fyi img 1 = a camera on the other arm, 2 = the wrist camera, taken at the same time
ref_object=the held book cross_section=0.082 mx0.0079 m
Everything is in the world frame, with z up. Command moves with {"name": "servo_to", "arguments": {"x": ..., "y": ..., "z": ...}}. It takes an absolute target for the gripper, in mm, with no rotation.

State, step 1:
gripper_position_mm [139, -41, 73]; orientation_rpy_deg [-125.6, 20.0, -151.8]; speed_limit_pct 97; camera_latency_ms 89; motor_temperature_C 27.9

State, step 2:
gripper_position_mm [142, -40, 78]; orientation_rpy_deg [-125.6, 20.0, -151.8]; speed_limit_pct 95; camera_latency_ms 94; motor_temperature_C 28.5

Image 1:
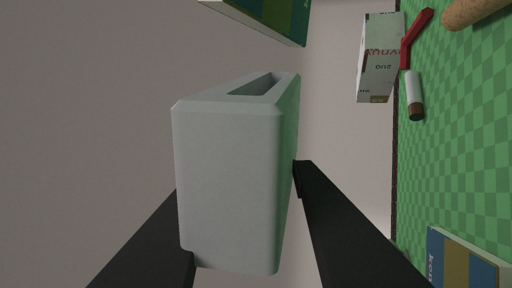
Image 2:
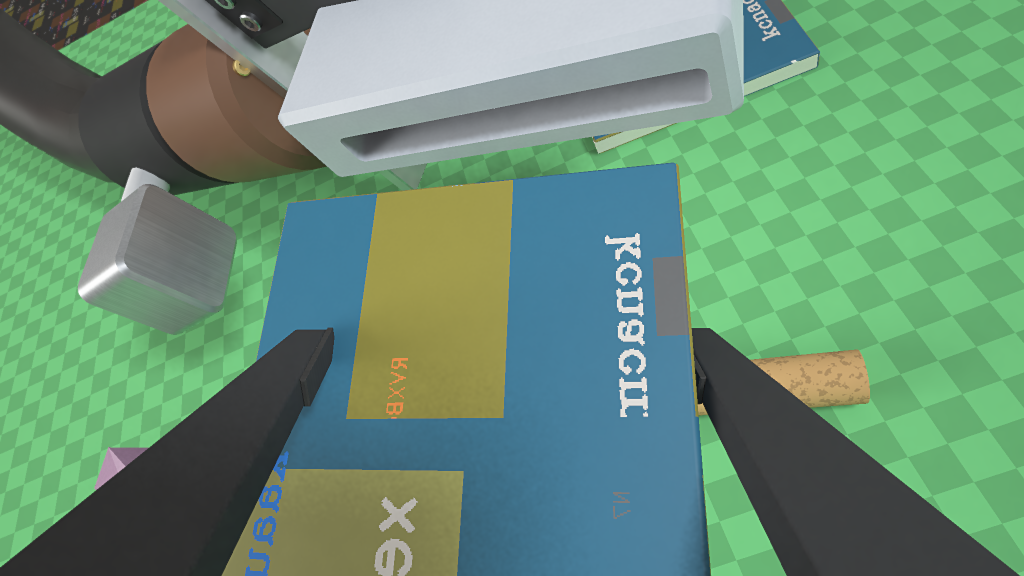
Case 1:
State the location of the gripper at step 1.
[139, -41, 73]
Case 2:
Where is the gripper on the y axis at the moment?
-40
